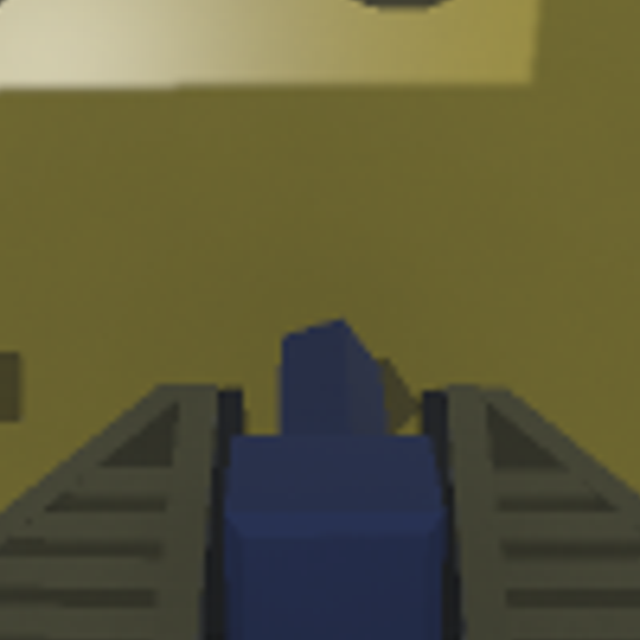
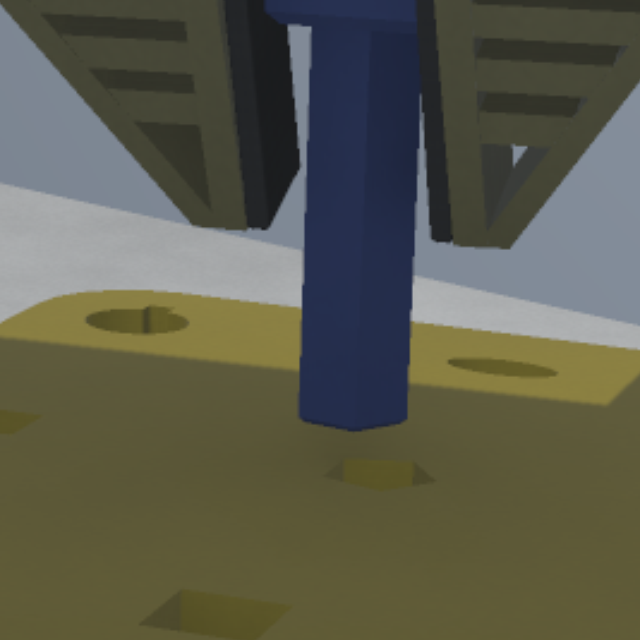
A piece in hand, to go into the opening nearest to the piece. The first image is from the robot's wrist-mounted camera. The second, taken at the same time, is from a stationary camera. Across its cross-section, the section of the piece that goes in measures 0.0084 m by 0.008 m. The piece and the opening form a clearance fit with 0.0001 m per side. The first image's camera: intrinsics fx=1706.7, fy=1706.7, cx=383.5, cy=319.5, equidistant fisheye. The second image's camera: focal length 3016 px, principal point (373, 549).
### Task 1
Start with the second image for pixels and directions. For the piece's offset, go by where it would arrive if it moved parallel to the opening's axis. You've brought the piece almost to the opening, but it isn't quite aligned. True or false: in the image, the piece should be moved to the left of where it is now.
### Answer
False

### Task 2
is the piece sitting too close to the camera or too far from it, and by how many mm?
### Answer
too far from the camera, 5 mm

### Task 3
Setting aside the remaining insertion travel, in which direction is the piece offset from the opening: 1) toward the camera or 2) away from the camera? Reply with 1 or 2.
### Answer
2
